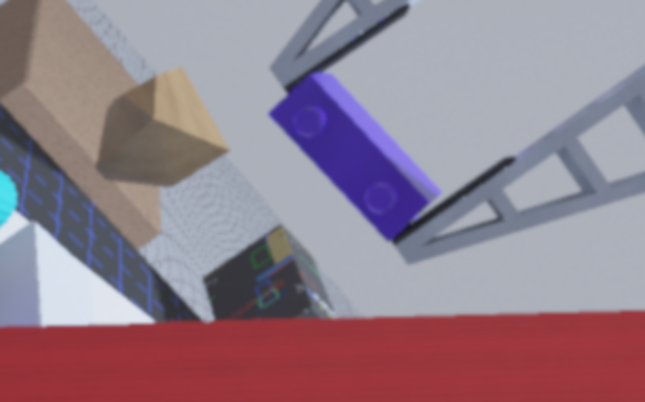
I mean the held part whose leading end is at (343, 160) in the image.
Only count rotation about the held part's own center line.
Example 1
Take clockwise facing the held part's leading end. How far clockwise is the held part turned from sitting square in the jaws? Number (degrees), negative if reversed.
-8.4
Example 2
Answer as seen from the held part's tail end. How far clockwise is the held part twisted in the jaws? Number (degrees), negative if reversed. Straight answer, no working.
8.4
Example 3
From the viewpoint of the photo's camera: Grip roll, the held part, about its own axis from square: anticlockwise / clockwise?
Anticlockwise
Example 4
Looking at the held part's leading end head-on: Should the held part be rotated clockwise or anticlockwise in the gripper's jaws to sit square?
Clockwise
